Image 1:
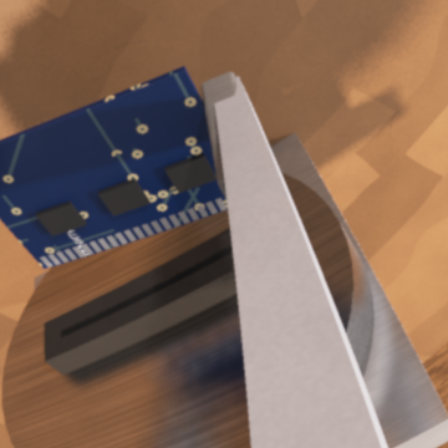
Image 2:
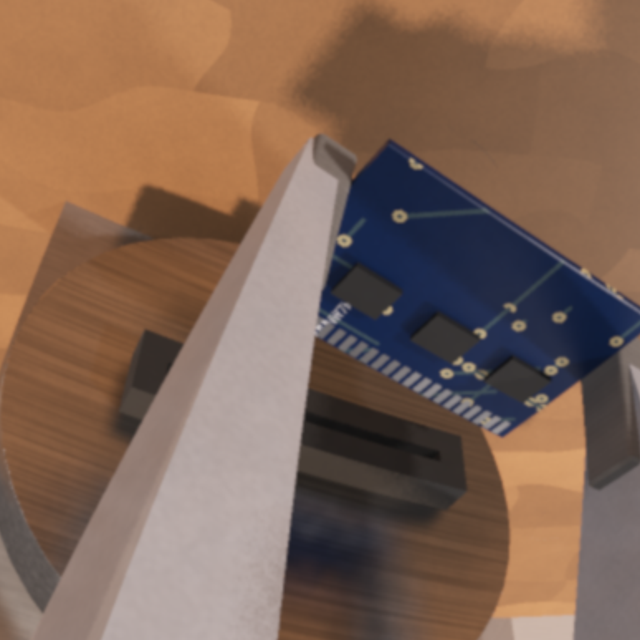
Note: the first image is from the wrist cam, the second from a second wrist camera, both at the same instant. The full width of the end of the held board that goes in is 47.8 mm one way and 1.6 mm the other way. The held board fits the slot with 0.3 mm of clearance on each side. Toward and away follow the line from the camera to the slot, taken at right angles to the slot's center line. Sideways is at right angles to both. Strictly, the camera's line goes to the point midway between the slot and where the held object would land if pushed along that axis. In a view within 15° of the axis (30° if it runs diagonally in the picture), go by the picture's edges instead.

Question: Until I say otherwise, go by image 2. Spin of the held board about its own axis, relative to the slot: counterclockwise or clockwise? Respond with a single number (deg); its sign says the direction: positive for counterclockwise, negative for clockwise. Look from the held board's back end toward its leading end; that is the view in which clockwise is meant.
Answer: -7

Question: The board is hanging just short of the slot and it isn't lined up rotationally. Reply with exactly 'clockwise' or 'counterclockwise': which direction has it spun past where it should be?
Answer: clockwise

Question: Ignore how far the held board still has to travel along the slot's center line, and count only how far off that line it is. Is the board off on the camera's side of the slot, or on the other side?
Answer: the other side

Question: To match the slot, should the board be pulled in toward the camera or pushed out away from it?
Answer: Pulled in
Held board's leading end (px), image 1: (143, 236)
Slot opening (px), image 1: (150, 291)
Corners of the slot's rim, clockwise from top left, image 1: (60, 330), (246, 235), (249, 242), (61, 337)
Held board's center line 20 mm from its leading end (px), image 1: (99, 173)
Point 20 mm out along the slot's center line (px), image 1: (99, 239)
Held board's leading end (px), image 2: (383, 371)
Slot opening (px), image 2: (310, 417)
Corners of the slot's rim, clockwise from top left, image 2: (168, 362), (439, 451), (440, 461), (166, 373)
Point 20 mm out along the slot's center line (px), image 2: (367, 344)
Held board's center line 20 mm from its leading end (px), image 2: (463, 300)
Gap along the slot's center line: 13 mm
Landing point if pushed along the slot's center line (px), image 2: (346, 415)
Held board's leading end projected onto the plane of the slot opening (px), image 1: (174, 269)

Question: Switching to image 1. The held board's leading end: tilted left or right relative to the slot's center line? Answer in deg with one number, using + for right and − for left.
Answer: -5
